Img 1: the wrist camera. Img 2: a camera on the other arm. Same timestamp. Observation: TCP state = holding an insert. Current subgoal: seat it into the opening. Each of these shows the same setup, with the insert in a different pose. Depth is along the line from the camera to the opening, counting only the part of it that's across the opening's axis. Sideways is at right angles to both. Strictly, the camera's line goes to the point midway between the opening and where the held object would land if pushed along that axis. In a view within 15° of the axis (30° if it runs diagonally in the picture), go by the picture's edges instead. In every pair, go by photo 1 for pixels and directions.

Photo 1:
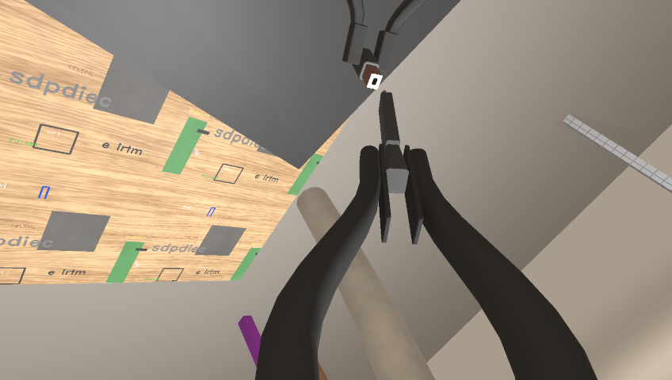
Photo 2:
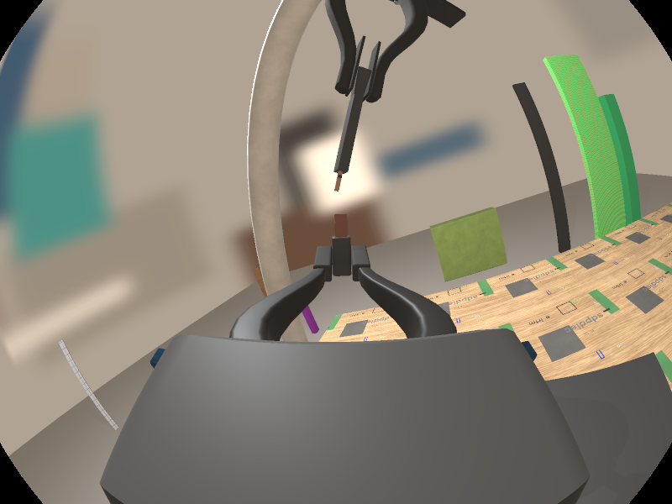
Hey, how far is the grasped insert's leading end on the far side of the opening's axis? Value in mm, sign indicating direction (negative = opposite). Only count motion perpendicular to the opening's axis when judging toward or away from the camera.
+1.3
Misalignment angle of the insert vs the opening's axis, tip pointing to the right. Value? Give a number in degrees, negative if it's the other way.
+9
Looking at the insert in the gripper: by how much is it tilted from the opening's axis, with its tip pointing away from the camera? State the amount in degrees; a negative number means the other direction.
+9
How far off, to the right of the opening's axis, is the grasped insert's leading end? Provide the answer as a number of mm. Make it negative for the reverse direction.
+1.1
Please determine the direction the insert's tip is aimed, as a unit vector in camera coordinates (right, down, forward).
[0.04, -0.62, 0.78]

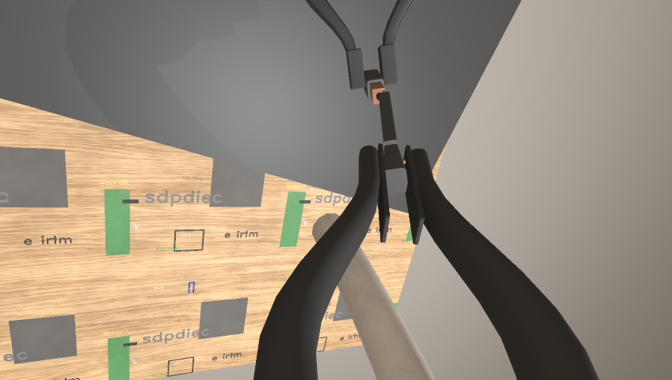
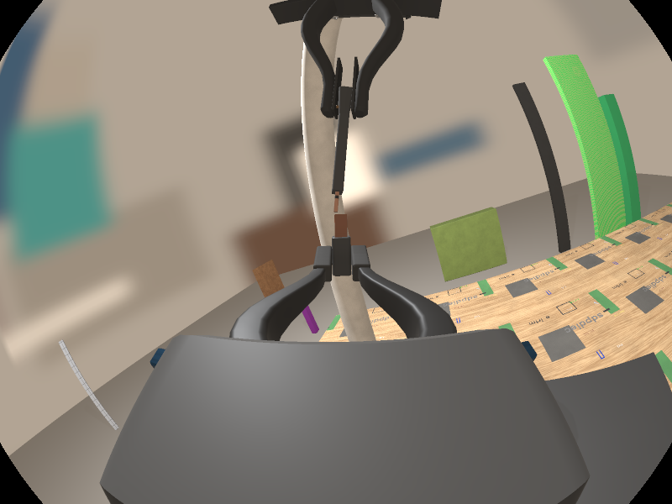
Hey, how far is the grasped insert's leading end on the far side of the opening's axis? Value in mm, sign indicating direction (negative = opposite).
-0.5
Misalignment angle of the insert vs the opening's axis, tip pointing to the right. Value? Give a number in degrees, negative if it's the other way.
+8
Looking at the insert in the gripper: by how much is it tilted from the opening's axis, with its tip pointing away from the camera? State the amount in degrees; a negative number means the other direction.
-5
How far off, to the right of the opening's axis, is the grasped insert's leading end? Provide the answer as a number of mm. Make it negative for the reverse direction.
+2.7
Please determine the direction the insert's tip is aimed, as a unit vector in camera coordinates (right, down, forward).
[0.04, -0.62, 0.78]
